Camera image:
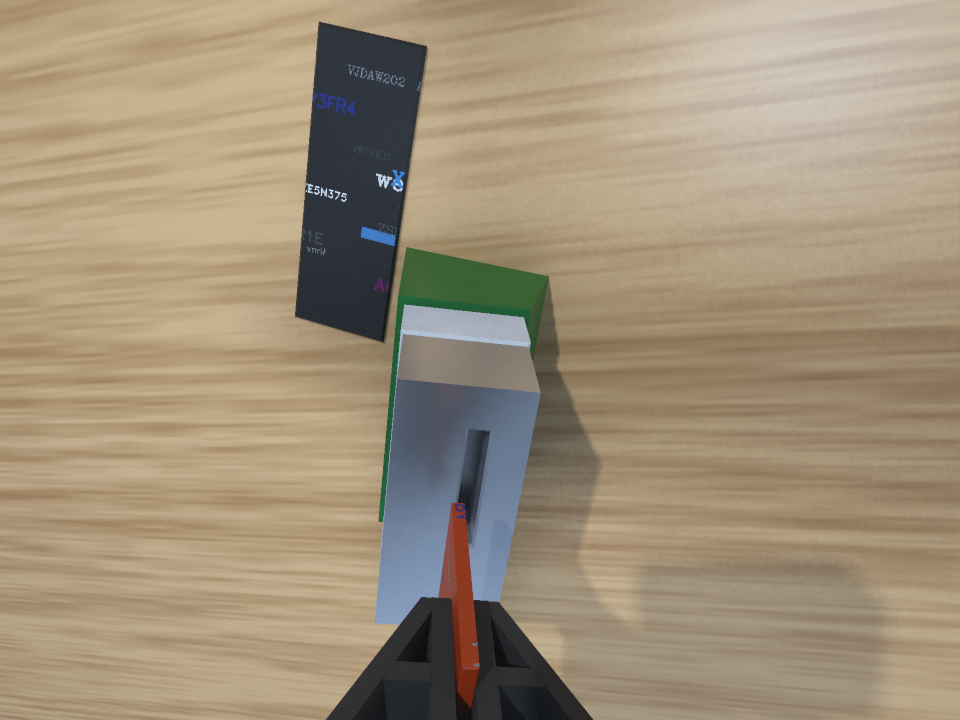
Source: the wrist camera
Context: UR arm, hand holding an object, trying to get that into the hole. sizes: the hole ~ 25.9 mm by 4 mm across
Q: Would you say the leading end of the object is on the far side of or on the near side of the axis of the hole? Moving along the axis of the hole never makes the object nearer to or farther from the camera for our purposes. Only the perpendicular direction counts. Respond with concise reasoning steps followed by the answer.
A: Leading end at [449, 562], hole at [470, 490]
Gap along the axis ≈ 16.9 mm
Pushed straight in, it lands at [448, 498]
Its miss has a component of 6.7 px to the far side
Scale that way ≈ 4.34 px/mm
Offset = 6.7 / 4.34 = 1.5 mm
Answer: Far side
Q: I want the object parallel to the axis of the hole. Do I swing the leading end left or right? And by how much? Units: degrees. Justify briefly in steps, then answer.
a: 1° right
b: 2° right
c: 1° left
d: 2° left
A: Leading end at [449, 562]
20 mm back along its center line: [454, 660]
If it were straight, that would be at [450, 663]
The difference has a component of 4.0 px right
At about 7.22 px/mm, that's 4.0 / 7.22 = 0.6 mm
Its back end leans asin(0.6 / 20) = 2° that way, so its leading end points left
Answer: b
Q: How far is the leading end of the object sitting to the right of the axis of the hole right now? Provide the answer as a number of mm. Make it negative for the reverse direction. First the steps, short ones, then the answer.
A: Leading end at [449, 562], hole at [470, 490]
Gap along the axis ≈ 16.9 mm
Pushed straight in, it lands at [448, 498]
Its miss has a component of 21.8 px left
Scale that way ≈ 5.35 px/mm
Offset = 21.8 / 5.35 = 4.1 mm
Answer: -4.1
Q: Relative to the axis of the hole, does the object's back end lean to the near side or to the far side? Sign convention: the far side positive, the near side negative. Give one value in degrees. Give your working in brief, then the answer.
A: If it were straight, the object would be seen about 42° from end-on
It's seen about 41° from end-on
Its back end leans 42 - 41 = 1° to the near side, so its leading end points to the far side
Answer: -1
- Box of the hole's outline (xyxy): [451, 431, 490, 545]
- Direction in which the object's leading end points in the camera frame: [-0.08, -0.41, 0.91]
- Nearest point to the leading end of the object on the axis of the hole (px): [473, 553]
